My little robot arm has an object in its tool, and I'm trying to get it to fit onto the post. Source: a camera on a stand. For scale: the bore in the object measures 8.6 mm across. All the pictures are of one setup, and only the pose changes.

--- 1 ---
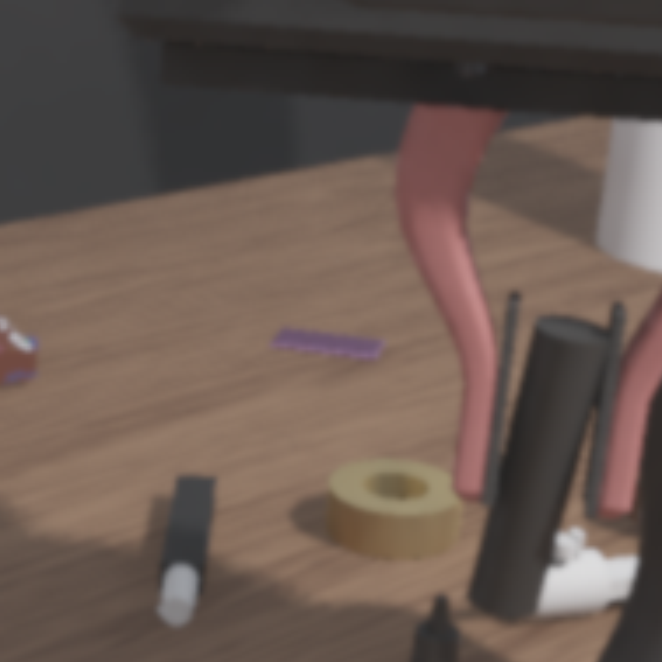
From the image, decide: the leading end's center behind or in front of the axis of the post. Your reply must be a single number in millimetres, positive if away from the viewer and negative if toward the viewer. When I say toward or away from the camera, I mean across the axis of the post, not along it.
-0.5
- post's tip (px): [441, 597]
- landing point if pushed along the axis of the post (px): [501, 606]

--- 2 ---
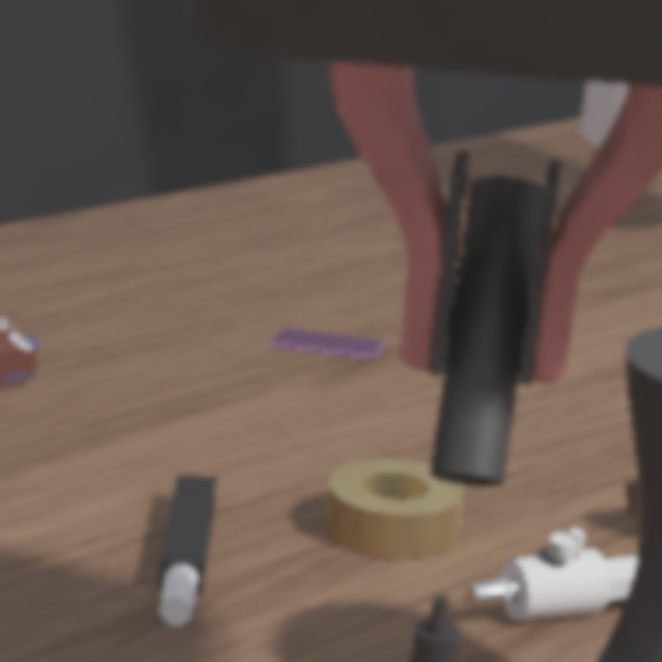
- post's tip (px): [441, 597]
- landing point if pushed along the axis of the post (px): [451, 598]

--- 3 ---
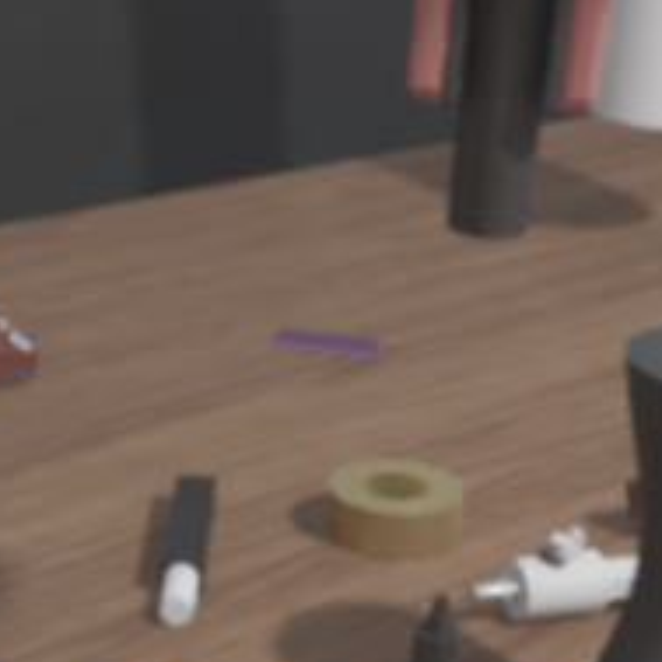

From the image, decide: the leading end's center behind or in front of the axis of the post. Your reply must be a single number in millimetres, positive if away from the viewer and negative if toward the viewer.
0.0
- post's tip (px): [441, 597]
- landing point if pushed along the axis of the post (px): [441, 597]

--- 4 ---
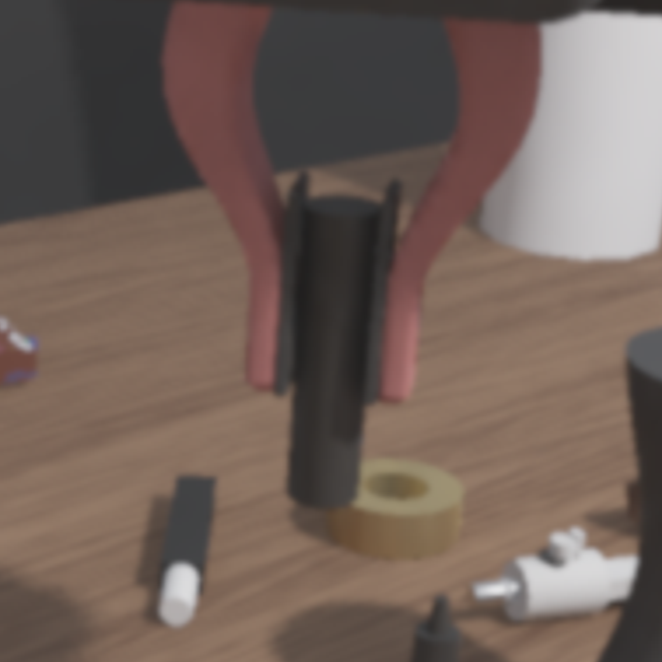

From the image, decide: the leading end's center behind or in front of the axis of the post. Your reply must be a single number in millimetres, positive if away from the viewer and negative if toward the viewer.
1.9
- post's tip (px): [441, 597]
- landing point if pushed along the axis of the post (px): [315, 580]

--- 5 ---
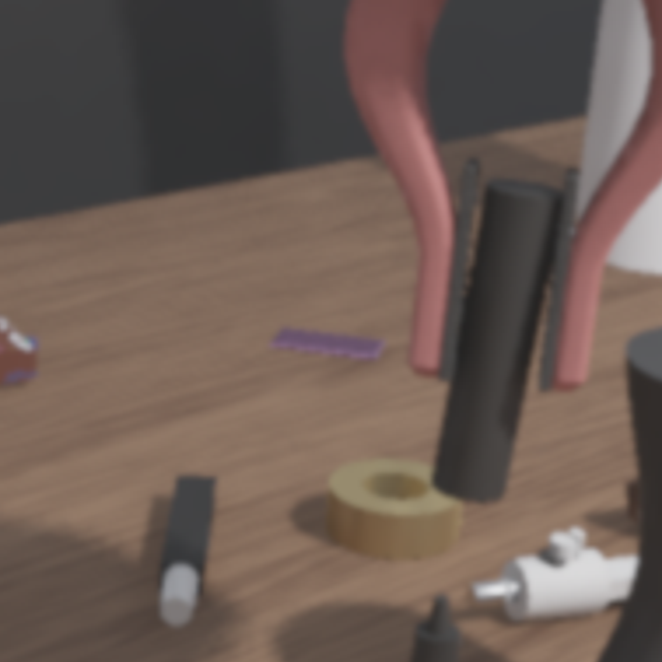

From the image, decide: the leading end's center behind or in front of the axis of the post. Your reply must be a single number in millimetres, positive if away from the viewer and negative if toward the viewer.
-1.6
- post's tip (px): [441, 597]
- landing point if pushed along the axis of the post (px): [453, 603]
